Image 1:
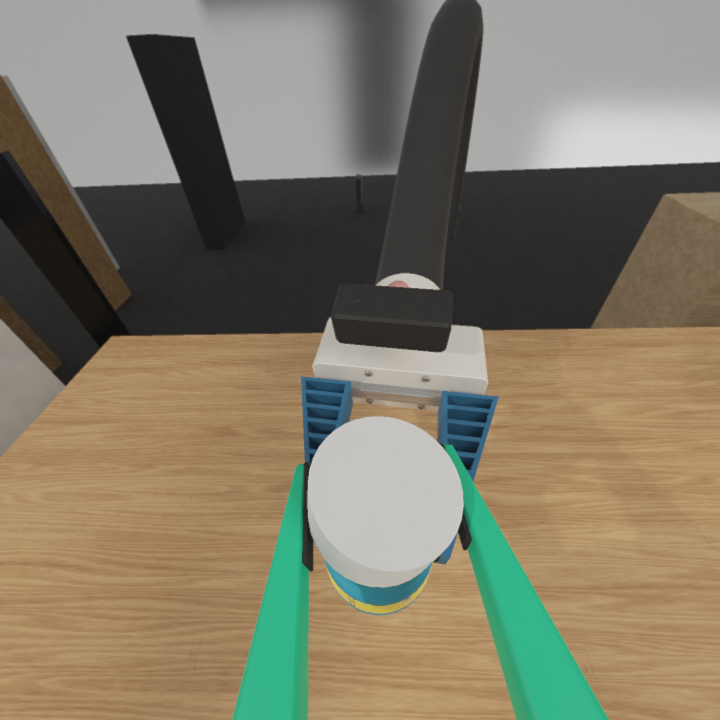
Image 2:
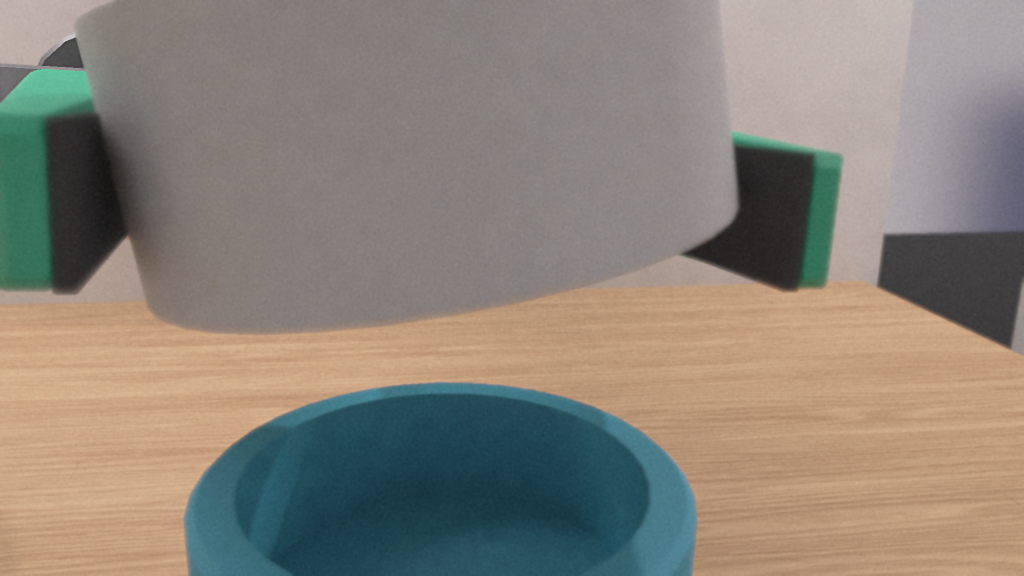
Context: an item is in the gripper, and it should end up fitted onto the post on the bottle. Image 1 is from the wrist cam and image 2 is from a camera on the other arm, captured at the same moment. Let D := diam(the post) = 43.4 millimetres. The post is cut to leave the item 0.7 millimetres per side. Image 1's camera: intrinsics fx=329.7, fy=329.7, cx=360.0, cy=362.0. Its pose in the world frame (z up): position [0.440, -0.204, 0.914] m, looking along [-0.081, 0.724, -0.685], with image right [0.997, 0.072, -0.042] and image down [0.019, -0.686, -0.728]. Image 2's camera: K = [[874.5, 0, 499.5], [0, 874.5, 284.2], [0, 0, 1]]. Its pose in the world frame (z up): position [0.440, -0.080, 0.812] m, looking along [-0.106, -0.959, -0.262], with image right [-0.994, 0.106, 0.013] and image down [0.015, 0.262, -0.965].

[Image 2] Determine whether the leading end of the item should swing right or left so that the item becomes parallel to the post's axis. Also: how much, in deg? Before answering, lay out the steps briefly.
Leading end at x=445, y=241
10 mm back along its center line: x=425, y=124
If it were straight, that would be at x=445, y=123
The difference has a component of 20.4 px left
At about 12.15 px/mm, that's 20.4 / 12.15 = 1.7 mm
Its back end leans asin(1.7 / 10) = 10° that way, so its leading end points right
=> left, 10°
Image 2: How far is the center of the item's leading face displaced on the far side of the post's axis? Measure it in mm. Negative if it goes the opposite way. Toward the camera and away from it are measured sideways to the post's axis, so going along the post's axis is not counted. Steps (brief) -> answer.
Image 2: leading end at x=445, y=241, post at x=445, y=475
Image 1: leading end at x=376, y=506, post at x=377, y=519
Let g be the gap along the axis, d the offset away from image 2's camera, and s the offset to the right in image 2
s ≈ 0.1 mm
In image 2 it looks 19.5 mm out along the axis: 0.88 g + 0.48 d = 19.5
In image 1 it looks 4.0 mm out along the axis: 0.39 g - 0.92 d + 0.09 s = 4.0
Solving: g = 19.9 mm, d = 4.1 mm
=> 4.1
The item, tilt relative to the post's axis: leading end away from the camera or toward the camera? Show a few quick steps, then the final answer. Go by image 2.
If it were straight, the item would be seen about 76° from end-on
It's seen about 79° from end-on
Its back end leans 79 - 76 = 3° away from the camera, so its leading end points toward the camera
=> toward
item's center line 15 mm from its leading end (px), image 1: x=383, y=489
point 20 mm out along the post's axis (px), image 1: x=377, y=495
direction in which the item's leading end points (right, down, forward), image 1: [-0.12, 0.69, 0.71]
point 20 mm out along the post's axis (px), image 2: x=444, y=254
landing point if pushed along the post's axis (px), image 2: x=446, y=453
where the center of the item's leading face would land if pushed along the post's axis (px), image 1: x=376, y=529
